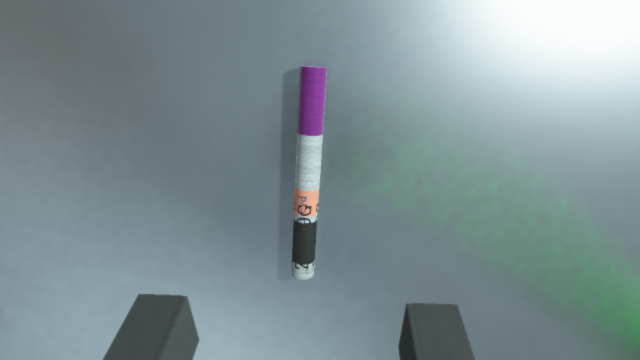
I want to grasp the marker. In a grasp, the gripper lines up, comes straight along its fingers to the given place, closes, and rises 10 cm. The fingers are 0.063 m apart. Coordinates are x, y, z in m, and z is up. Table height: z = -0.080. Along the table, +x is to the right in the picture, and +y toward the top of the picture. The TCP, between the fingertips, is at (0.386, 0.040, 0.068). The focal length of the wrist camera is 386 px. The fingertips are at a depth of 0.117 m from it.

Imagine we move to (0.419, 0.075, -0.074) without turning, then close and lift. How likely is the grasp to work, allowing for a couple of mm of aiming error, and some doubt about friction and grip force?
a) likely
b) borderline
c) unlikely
c
